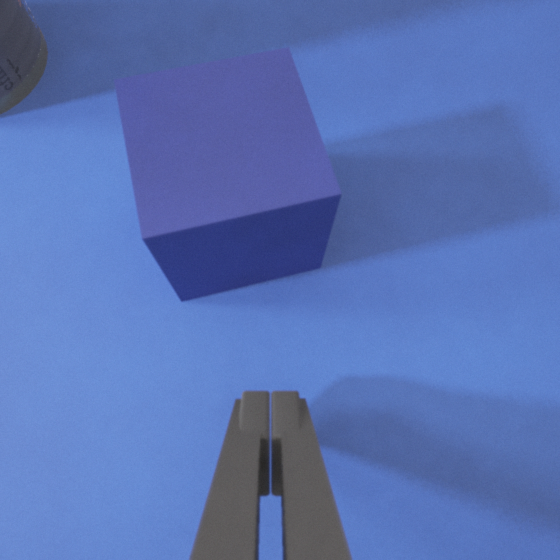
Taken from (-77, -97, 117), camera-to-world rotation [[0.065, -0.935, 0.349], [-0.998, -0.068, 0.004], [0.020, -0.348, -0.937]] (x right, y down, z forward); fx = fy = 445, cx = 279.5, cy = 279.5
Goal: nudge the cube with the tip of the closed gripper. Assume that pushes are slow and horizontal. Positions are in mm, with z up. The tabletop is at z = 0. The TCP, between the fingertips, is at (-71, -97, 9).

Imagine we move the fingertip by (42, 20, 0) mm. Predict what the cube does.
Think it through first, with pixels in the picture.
The push goes from (270, 417) to (205, 247).
In the picture, it goes mostly up.
The center of mass is at (230, 185). Projected to the push's height, it's at (233, 207).
The push's line passes left of the center of mass.
Pushing up, left of the center of mass, turns it clockwise.
Answer: It slides, and turns clockwise by about 20° (seen from above).
